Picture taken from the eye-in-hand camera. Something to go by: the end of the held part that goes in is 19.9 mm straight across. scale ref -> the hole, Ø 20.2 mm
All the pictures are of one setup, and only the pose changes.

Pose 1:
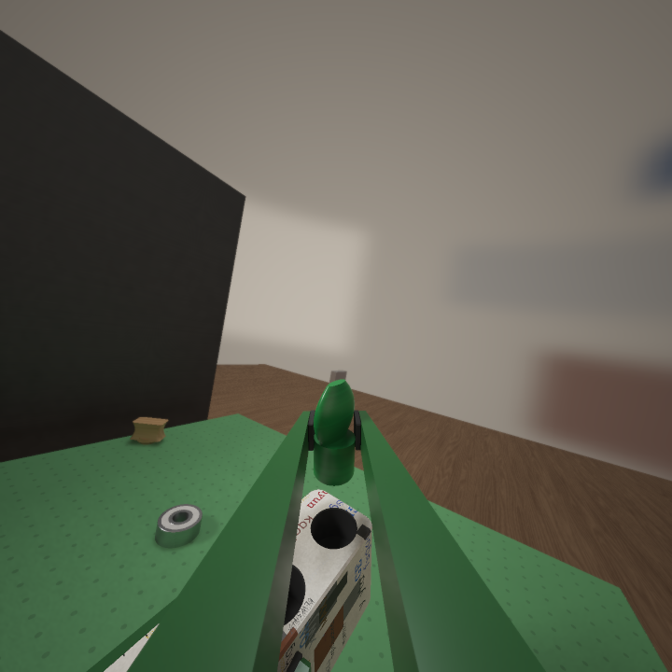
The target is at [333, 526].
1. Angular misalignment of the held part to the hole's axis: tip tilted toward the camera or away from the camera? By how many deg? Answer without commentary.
0°

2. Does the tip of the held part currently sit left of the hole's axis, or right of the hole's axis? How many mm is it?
0 mm

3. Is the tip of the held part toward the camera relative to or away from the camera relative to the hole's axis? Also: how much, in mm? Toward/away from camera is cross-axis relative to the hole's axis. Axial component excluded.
Away, 13 mm

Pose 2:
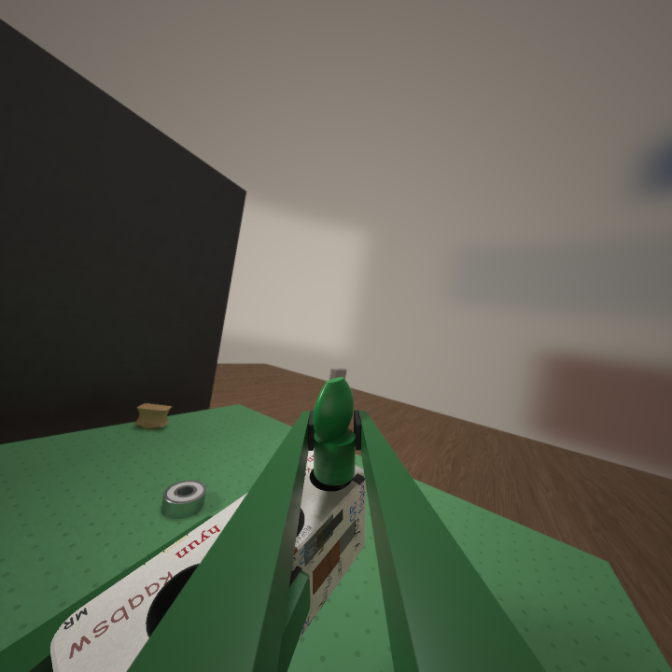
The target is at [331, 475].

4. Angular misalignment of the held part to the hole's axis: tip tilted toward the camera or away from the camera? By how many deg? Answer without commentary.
Toward, 4°

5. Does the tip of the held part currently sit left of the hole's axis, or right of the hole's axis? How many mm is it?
Right, 2 mm

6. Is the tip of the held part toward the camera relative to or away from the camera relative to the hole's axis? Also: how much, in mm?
Toward, 1 mm

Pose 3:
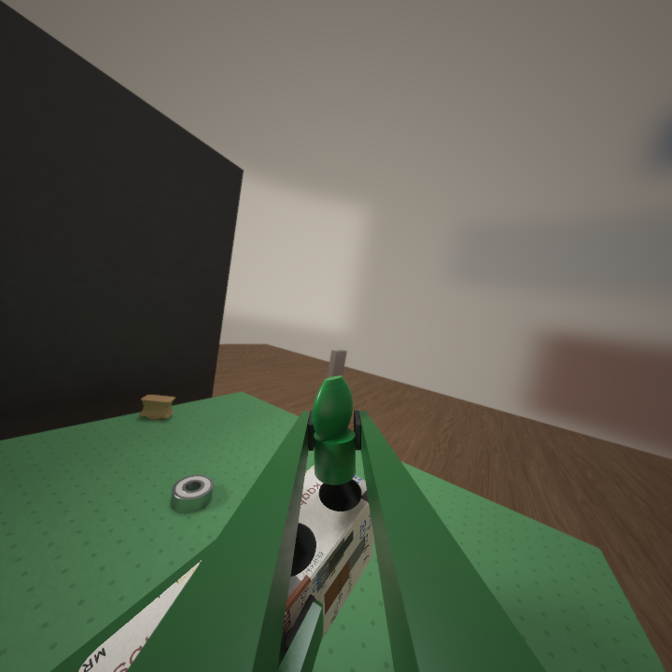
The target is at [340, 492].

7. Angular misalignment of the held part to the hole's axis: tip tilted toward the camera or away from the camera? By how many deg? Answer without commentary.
Toward, 12°

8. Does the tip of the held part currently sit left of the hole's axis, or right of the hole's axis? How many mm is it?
Left, 3 mm

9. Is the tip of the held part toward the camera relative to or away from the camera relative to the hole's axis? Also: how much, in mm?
0 mm

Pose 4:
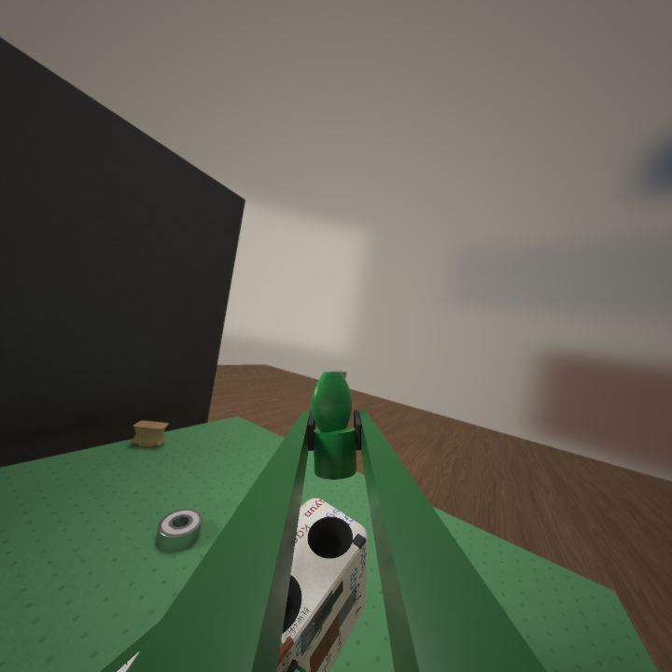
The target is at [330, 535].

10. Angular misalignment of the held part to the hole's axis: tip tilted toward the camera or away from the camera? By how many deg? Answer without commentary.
Toward, 20°

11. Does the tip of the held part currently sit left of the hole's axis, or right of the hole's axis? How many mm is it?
Right, 3 mm

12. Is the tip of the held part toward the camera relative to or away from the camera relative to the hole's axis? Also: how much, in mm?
Away, 5 mm

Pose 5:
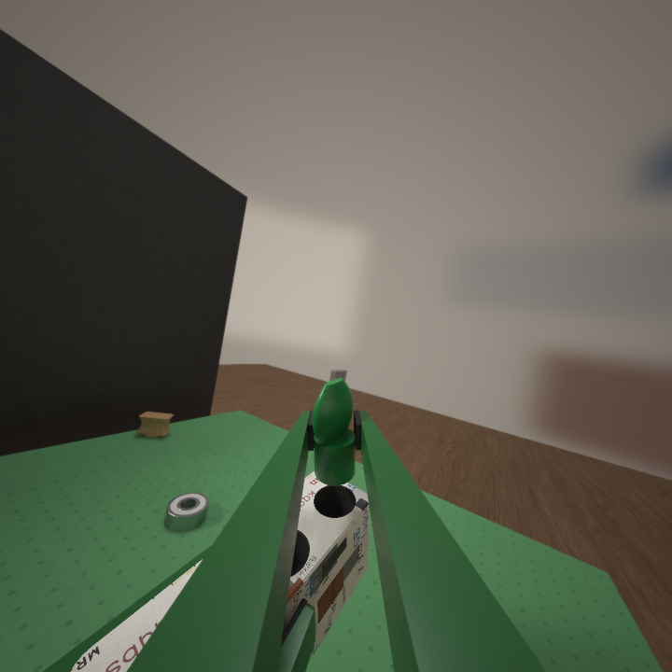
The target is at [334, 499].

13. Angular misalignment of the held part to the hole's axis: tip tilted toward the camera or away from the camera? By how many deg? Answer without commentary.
Toward, 2°

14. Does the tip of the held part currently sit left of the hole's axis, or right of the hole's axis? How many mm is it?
0 mm

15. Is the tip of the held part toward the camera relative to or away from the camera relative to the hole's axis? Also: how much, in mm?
0 mm

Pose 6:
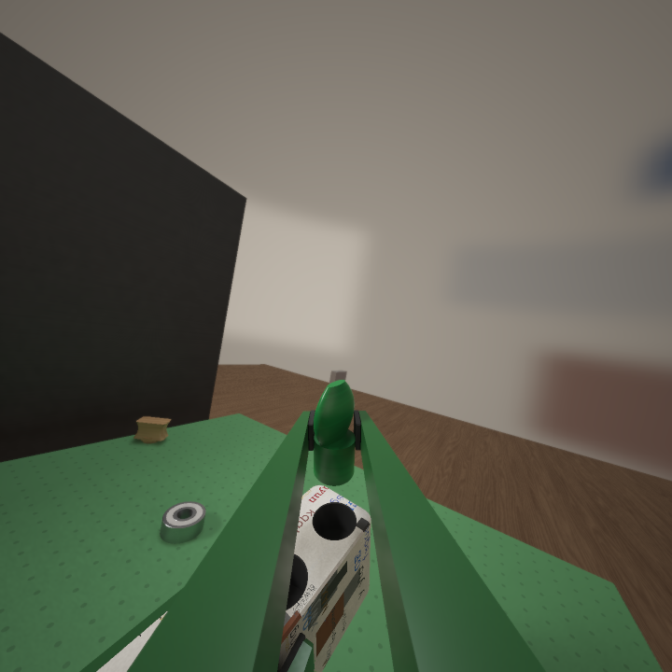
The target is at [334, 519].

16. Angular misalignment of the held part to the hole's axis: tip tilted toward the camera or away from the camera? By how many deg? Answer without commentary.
Away, 1°

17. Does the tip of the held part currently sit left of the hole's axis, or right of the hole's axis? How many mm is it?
0 mm

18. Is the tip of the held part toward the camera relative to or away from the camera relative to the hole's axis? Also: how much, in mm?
Away, 8 mm

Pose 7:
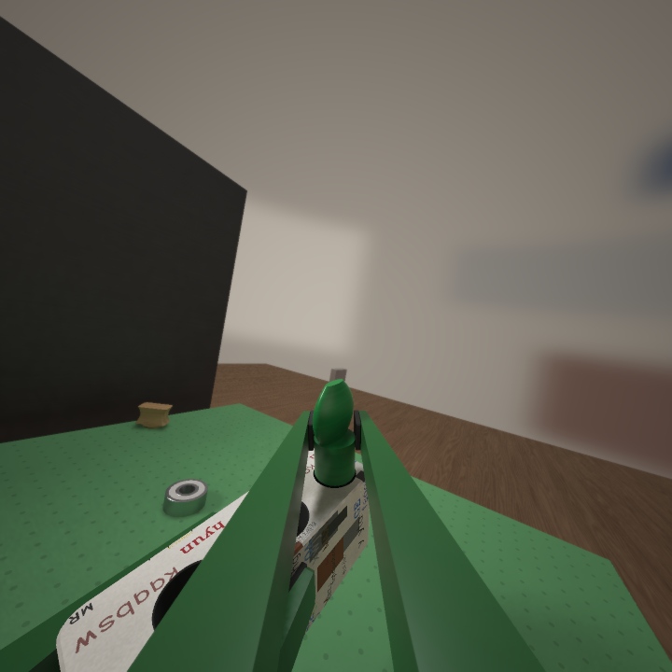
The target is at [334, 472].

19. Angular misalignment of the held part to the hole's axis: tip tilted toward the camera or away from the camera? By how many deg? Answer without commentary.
0°

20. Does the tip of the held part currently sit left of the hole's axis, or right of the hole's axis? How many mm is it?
0 mm

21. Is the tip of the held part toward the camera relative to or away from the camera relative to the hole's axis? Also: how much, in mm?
0 mm

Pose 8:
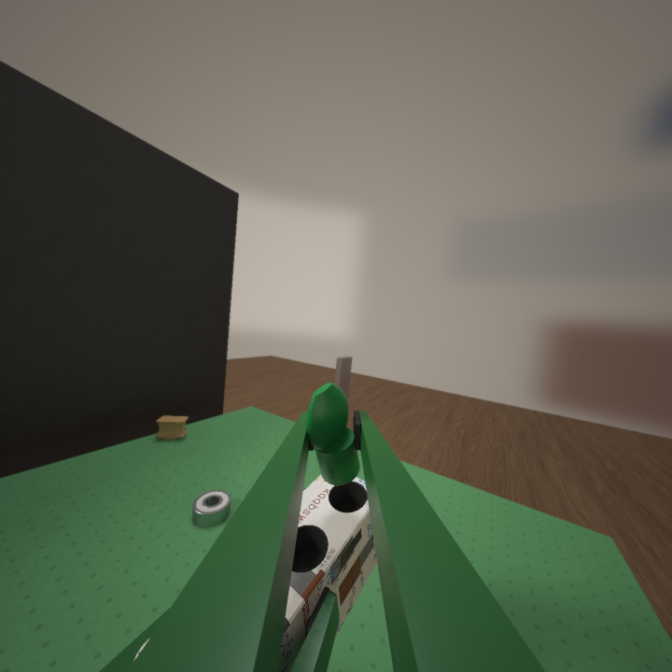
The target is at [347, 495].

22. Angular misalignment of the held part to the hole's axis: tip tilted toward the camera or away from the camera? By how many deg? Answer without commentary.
Away, 4°

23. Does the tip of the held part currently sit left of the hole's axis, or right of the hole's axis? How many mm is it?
Left, 3 mm

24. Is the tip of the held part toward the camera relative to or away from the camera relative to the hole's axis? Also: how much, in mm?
Toward, 6 mm
